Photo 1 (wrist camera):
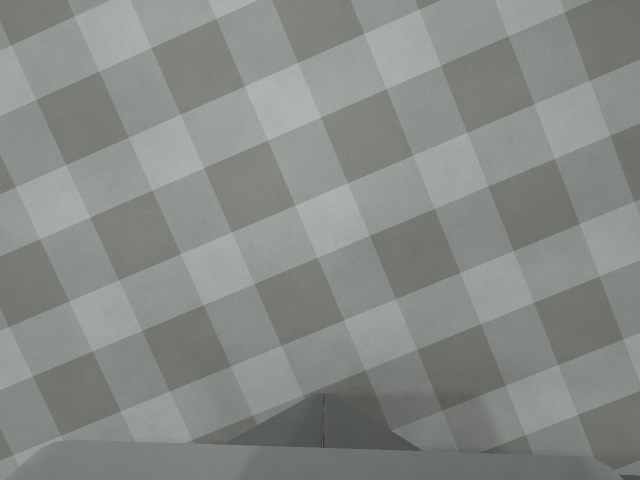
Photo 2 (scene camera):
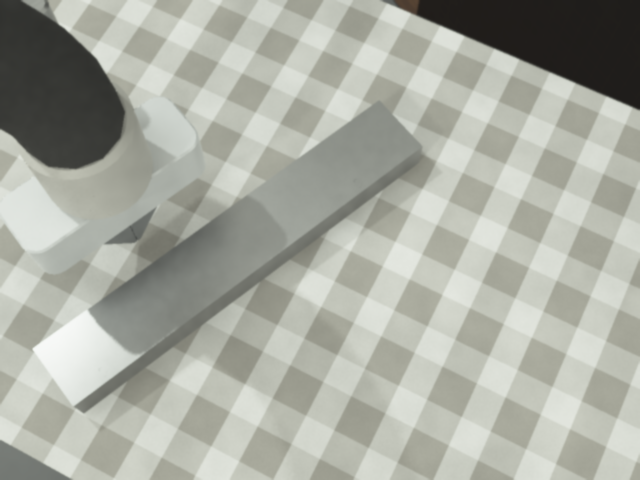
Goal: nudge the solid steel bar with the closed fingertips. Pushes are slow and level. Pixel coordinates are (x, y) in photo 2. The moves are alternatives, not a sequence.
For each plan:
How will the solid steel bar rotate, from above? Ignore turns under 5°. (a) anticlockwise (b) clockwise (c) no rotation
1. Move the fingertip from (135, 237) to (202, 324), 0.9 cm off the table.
a
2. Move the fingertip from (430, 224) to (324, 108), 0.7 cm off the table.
a
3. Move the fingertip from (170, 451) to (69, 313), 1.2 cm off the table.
b
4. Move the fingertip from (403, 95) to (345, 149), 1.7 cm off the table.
c
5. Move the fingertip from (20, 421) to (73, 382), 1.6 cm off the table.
c
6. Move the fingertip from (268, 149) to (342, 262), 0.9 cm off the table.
b
